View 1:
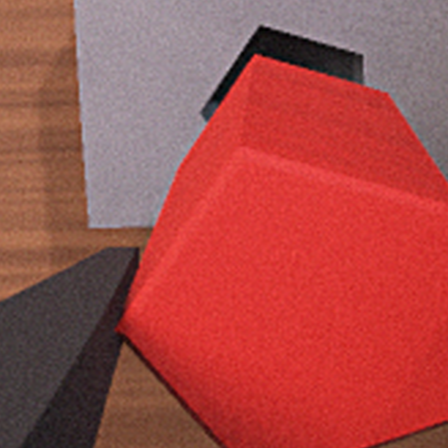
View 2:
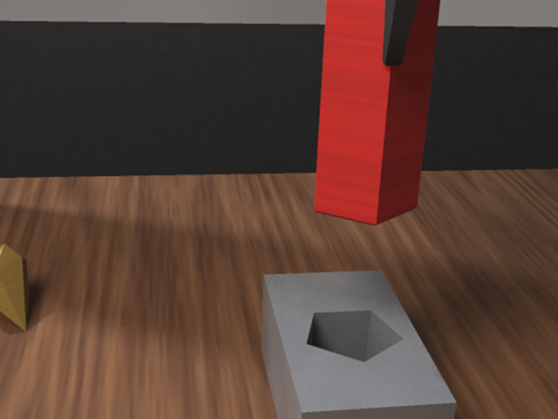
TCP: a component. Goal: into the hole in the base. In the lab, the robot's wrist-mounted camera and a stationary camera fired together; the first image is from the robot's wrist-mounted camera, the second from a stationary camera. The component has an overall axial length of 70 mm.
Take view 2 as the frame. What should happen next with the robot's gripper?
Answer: It's lined up and straight, so slide it straight in.
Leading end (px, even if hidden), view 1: [294, 161]
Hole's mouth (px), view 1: [290, 110]
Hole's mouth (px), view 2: [351, 332]
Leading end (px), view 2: [361, 205]
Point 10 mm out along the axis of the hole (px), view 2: [353, 307]
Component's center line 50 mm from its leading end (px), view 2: [374, 50]
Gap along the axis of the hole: 48 mm
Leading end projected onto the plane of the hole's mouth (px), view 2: [350, 332]
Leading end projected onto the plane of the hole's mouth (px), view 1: [290, 108]
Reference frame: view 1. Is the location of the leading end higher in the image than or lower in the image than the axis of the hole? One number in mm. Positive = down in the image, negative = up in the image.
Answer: 0
